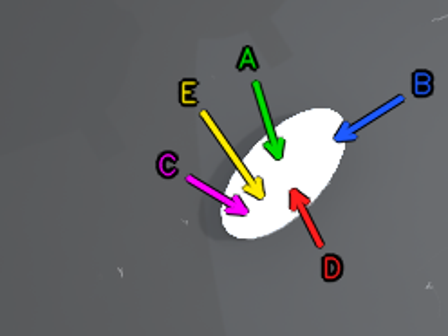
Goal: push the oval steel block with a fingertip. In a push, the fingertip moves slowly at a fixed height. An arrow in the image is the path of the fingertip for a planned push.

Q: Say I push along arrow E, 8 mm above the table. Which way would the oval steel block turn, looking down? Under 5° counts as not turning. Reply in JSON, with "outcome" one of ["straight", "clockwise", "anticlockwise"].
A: {"outcome": "anticlockwise"}
